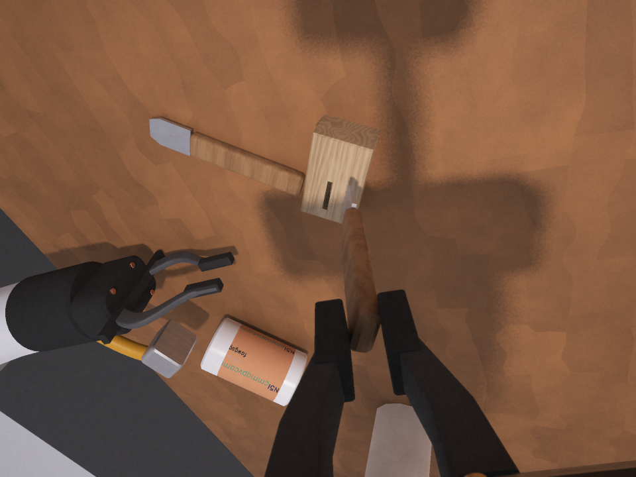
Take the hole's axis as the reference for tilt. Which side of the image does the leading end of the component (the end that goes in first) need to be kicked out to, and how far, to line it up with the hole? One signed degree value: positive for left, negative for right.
-12°
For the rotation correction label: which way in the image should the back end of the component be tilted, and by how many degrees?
Left, 12°
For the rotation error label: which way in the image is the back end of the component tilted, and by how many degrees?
Right, 12°
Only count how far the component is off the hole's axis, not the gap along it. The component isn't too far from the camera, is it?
No, it isn't.
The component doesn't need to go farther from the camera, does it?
Yes, it does.
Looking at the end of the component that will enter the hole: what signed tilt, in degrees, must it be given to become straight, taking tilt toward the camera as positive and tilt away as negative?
17°
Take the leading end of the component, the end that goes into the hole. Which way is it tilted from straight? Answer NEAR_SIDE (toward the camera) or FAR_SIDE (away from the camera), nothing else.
FAR_SIDE
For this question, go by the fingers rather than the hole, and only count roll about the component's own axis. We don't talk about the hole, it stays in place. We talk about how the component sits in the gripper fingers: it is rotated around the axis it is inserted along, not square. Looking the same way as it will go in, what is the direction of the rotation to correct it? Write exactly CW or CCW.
CCW
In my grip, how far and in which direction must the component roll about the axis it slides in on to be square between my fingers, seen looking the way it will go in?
21° counterclockwise
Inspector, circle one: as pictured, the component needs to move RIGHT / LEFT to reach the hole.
Left
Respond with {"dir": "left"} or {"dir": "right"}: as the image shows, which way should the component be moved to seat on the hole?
{"dir": "left"}
